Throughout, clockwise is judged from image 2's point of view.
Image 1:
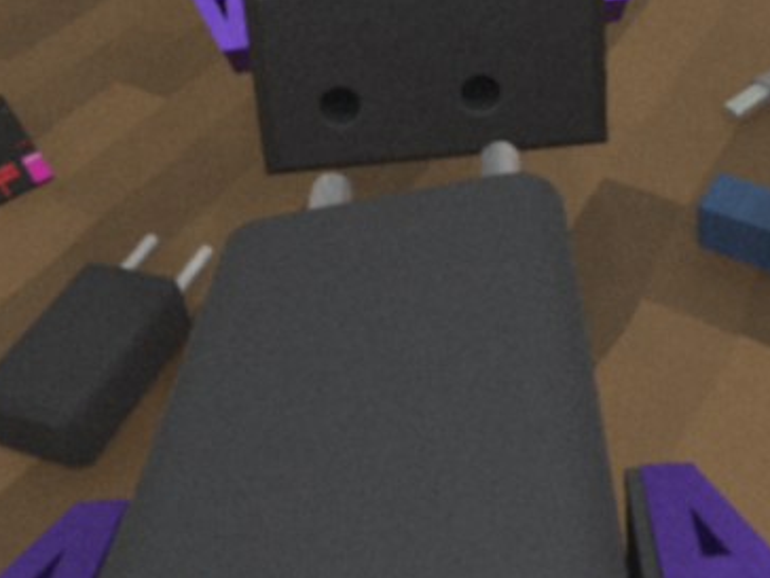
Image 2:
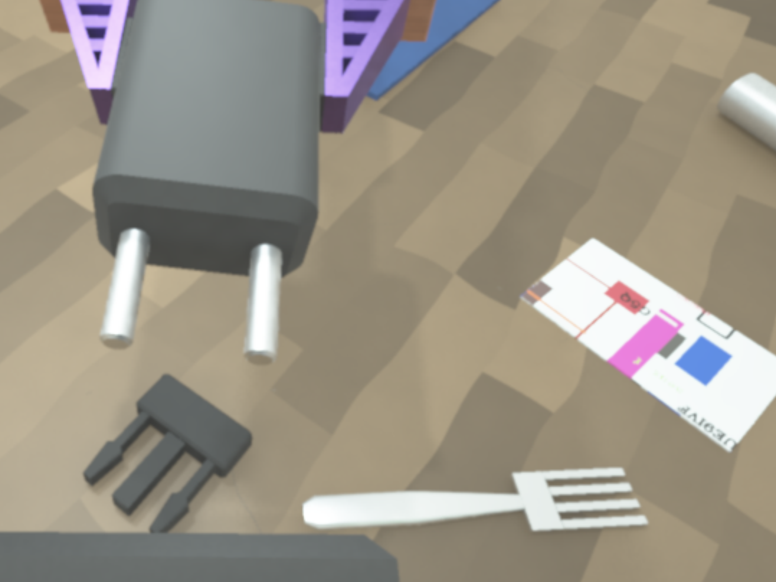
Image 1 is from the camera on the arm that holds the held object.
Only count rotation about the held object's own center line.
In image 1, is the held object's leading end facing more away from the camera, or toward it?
away

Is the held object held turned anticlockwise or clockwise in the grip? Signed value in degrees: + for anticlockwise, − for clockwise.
-8
